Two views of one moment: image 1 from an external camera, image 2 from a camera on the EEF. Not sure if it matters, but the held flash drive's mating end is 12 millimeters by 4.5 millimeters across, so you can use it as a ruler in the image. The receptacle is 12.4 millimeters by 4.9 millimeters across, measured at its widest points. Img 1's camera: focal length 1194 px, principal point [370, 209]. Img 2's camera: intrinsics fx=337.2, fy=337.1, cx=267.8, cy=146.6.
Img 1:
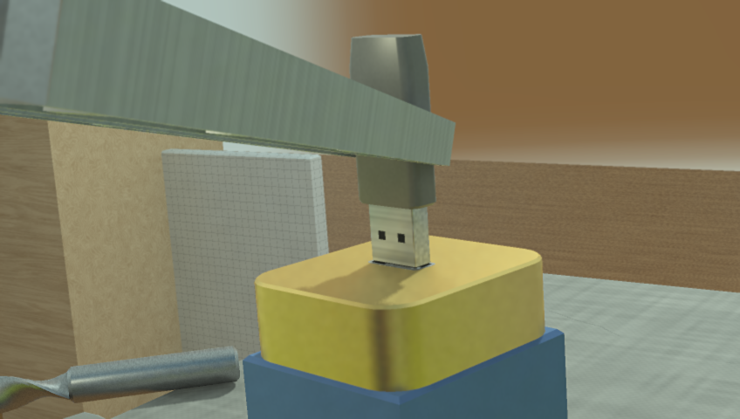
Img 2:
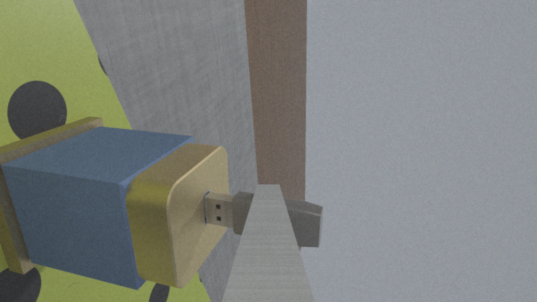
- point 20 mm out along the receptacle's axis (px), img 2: [255, 215]
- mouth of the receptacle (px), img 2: [207, 207]
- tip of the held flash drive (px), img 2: [207, 207]
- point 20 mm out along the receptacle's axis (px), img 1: [394, 163]

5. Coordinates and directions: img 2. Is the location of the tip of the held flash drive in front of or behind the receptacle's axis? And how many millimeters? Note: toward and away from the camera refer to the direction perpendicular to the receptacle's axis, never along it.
0.0 mm
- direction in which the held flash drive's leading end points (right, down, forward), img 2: [-0.96, -0.11, 0.27]

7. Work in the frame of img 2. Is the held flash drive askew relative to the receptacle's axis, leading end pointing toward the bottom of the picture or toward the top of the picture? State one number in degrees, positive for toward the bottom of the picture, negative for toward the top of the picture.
0
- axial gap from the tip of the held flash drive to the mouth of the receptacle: 0.2 mm
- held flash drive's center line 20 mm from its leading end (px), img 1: [394, 163]
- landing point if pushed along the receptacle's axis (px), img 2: [207, 207]
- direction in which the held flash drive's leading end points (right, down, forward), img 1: [0.07, 0.98, 0.20]
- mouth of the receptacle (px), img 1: [401, 263]
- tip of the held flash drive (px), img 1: [401, 262]
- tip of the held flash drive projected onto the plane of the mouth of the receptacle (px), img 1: [401, 263]

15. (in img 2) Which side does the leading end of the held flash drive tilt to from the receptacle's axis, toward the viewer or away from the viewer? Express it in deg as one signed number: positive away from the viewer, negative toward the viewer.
0
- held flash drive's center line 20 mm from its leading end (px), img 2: [255, 215]
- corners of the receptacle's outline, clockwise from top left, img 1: [370, 262], [387, 256], [432, 264], [415, 269]
